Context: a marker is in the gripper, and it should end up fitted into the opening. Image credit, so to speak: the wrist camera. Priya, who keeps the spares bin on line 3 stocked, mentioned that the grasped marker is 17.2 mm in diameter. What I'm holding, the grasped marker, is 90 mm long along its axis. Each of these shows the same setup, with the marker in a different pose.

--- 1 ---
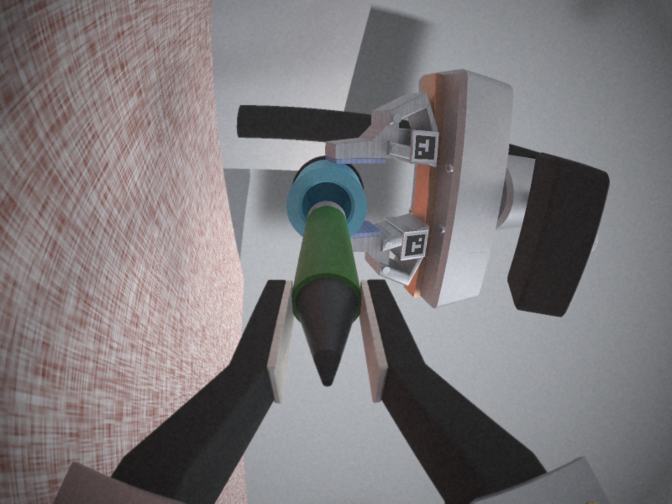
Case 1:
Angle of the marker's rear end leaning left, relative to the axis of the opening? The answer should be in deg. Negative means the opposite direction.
-1
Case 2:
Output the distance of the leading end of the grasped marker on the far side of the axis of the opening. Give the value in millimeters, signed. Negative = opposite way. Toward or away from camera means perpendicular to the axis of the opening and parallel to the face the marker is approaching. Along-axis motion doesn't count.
5.2
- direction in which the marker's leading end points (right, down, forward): [-0.03, -0.41, 0.91]

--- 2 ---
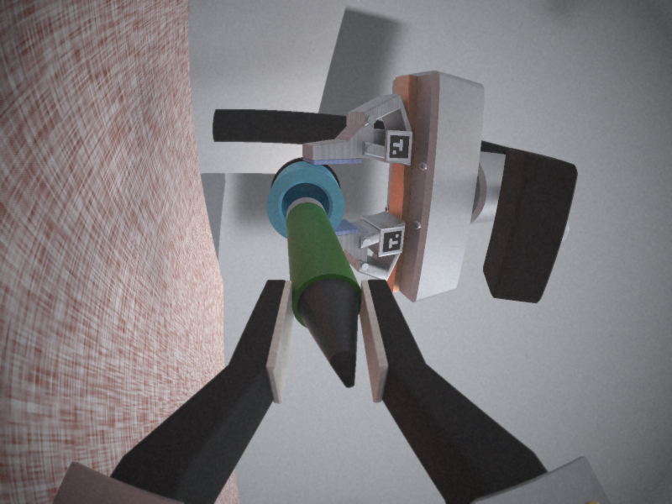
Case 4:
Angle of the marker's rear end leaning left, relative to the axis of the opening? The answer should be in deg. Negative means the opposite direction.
-4
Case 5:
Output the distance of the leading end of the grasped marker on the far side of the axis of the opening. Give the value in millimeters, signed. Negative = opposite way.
2.3
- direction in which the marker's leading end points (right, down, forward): [-0.17, -0.44, 0.88]

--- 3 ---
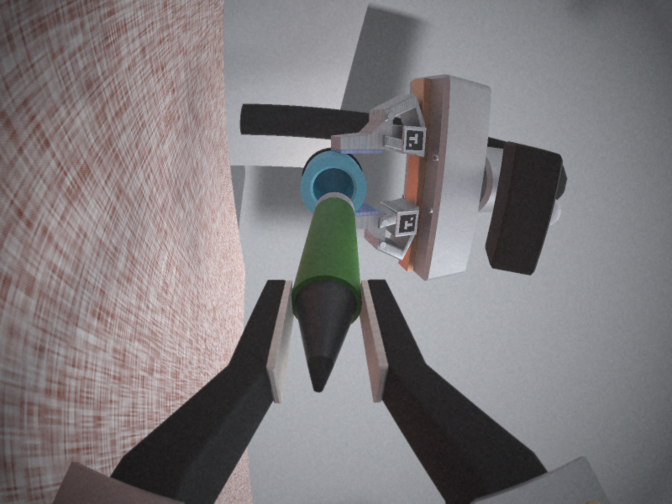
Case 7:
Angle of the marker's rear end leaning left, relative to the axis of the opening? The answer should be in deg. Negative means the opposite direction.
3
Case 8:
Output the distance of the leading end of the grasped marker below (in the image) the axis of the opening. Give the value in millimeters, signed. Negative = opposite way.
2.5
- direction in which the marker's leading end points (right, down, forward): [0.03, -0.47, 0.88]

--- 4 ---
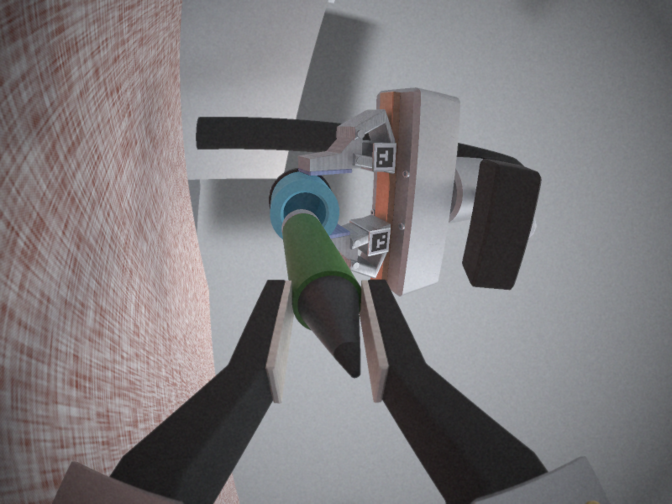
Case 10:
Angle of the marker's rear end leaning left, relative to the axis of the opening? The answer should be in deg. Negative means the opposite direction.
-2
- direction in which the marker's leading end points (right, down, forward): [-0.21, -0.35, 0.91]

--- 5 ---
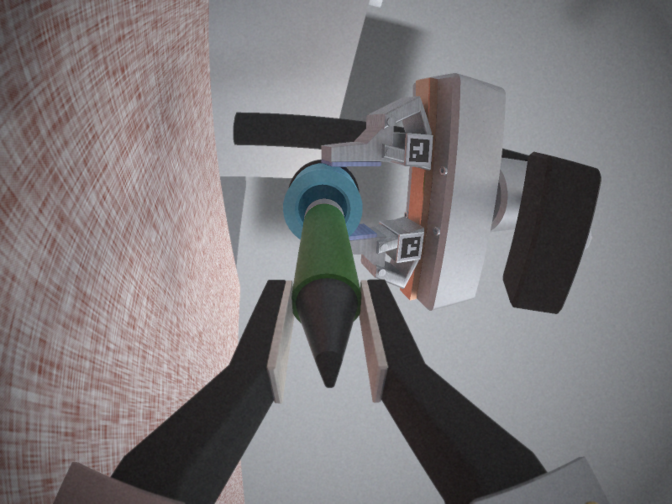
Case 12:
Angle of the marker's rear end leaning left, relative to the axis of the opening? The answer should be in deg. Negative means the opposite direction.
-1
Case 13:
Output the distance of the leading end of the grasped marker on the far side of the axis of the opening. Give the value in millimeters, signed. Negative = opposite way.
2.9
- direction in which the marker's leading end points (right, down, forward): [-0.05, -0.43, 0.90]

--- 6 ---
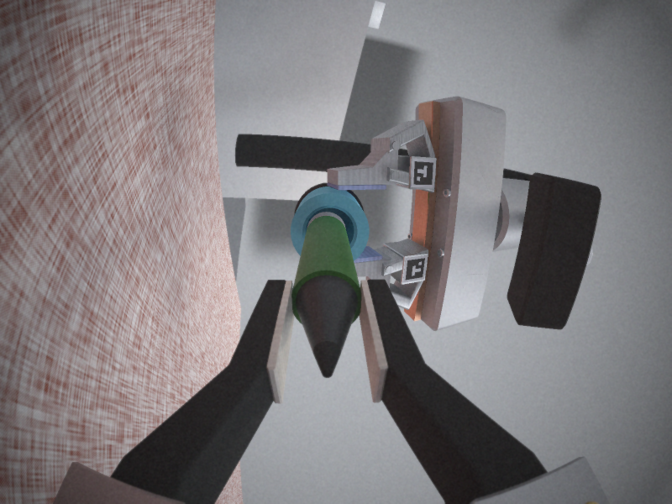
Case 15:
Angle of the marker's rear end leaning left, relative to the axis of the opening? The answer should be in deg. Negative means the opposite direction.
0
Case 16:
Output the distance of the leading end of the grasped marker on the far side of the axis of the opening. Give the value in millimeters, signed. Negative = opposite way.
-1.2
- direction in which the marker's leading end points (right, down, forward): [-0.03, -0.33, 0.94]

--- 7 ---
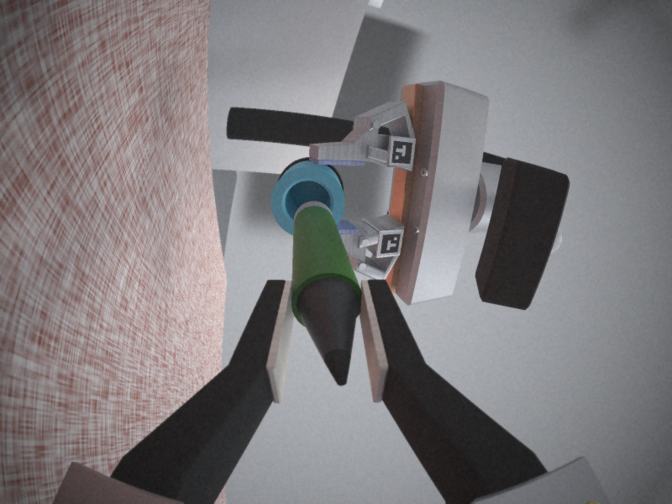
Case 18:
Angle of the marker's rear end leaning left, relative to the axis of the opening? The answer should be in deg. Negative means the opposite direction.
-4
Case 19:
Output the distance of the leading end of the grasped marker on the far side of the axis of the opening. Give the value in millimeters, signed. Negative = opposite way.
3.6
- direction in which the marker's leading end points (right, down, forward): [-0.12, -0.41, 0.90]

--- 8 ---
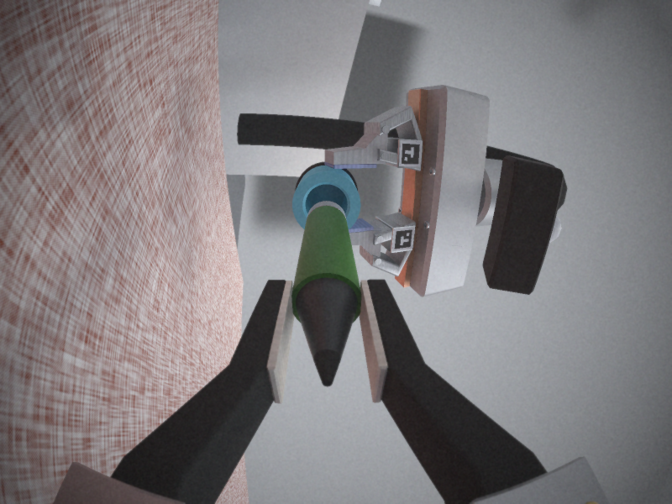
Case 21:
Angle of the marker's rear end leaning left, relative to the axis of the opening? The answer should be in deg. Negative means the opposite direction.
0
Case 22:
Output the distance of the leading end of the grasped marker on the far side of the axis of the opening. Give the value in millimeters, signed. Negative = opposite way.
0.0
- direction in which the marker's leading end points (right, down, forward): [-0.03, -0.41, 0.91]
